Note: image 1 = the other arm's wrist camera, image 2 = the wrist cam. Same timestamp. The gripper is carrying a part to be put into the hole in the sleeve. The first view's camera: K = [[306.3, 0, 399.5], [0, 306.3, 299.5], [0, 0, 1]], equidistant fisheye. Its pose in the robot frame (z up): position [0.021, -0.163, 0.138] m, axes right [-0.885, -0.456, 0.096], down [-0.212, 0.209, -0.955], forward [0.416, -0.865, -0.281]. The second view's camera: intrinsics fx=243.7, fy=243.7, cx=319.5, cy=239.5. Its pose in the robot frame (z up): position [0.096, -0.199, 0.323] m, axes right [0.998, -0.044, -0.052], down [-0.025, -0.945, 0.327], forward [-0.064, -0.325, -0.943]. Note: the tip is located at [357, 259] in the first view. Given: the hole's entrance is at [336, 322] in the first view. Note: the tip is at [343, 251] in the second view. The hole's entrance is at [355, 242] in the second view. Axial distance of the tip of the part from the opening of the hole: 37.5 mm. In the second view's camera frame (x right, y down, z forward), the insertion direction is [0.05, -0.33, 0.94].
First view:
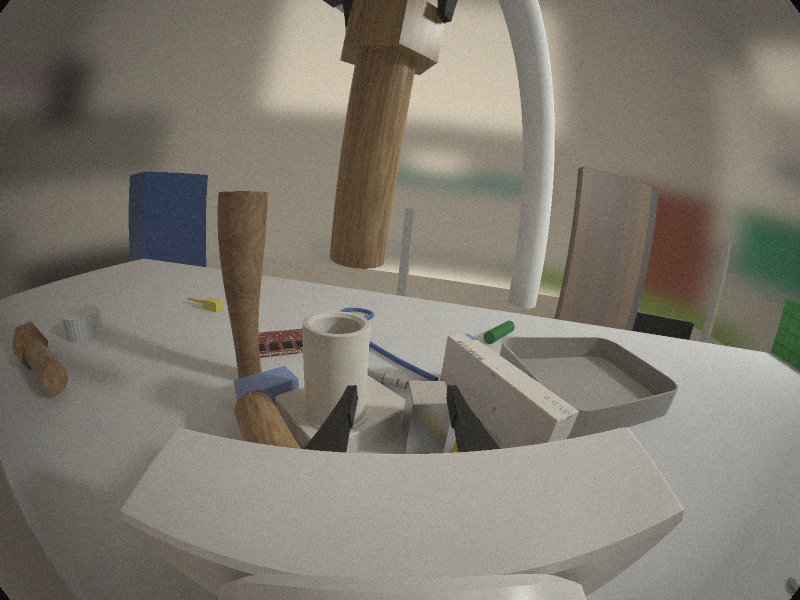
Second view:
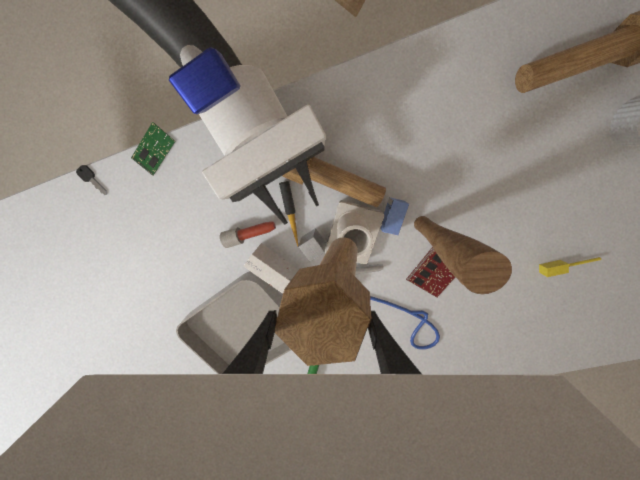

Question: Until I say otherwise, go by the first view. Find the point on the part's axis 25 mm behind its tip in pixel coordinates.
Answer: [363, 207]

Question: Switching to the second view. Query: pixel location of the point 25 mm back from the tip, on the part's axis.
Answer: [340, 259]

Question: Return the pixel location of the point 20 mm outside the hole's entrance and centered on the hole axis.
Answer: [357, 248]

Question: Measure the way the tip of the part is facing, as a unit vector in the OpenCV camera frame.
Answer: [0.18, -0.23, 0.96]

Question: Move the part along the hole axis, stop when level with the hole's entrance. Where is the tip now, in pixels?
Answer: [341, 238]

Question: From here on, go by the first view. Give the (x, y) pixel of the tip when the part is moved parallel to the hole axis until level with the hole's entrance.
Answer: [352, 331]

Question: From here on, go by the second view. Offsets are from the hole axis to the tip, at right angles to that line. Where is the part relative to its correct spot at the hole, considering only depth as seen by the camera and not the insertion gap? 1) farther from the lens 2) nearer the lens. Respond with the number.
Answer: 2

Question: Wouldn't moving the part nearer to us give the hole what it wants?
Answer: No

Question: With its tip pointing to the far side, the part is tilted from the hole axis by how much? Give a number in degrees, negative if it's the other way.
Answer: 7.1

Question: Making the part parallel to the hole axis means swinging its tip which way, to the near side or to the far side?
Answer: Near side

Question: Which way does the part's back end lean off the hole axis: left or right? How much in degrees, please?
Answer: 5.9° left

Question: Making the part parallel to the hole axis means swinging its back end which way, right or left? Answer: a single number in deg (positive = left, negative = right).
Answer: -5.9

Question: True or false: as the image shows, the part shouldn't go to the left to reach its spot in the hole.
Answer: True
